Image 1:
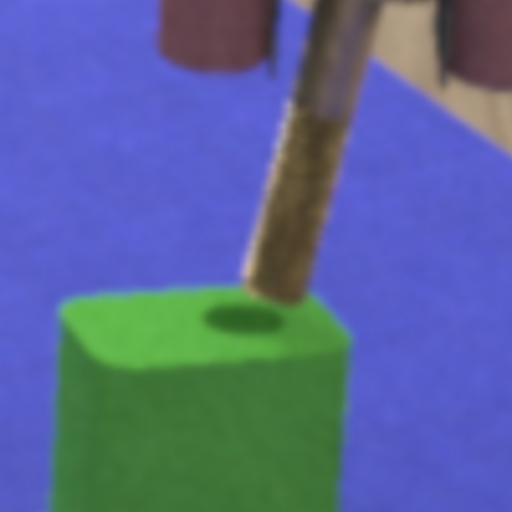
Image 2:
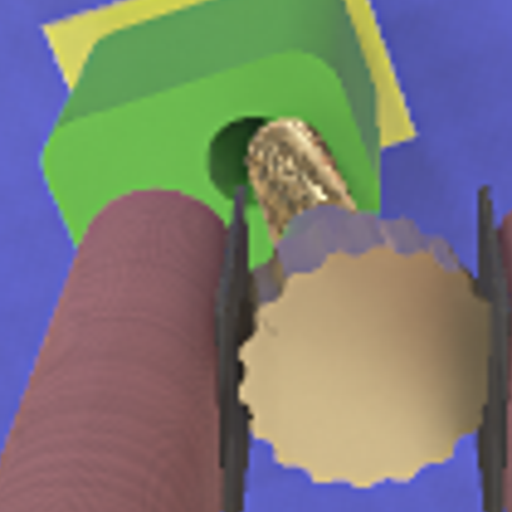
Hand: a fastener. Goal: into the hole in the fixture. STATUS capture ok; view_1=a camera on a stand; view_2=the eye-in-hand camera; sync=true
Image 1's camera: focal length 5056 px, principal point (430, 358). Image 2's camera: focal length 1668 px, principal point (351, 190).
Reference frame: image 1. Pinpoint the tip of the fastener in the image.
(273, 293)
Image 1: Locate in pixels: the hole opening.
(243, 319)
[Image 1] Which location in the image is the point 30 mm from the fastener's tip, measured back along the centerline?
(336, 50)
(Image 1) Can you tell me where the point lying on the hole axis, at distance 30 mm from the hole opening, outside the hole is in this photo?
(260, 72)
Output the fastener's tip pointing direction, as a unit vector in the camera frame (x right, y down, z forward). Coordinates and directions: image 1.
[-0.25, 0.91, 0.34]
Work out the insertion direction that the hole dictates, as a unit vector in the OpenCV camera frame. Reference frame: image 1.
[-0.08, 0.92, 0.39]
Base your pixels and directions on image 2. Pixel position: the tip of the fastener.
(286, 155)
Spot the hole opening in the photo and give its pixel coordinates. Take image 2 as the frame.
(254, 162)
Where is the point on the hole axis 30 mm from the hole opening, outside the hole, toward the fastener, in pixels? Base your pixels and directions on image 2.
(233, 299)
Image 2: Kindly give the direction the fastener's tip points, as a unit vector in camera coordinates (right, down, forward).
[-0.17, -0.35, 0.92]
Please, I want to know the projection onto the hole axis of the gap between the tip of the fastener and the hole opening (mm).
2.7 mm
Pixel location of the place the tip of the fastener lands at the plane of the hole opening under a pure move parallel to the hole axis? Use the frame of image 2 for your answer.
(287, 145)
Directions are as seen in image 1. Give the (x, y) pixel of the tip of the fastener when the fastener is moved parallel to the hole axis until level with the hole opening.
(271, 315)
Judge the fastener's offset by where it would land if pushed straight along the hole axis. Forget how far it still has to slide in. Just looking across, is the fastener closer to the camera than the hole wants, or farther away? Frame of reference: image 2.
closer
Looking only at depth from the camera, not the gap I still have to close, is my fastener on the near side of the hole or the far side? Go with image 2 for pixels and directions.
It's on the near side.
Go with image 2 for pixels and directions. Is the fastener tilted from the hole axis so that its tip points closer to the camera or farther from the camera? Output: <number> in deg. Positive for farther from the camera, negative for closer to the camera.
3.4
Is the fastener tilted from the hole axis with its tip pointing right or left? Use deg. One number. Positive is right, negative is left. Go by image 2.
-9.6
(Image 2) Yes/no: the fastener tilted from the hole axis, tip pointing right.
No
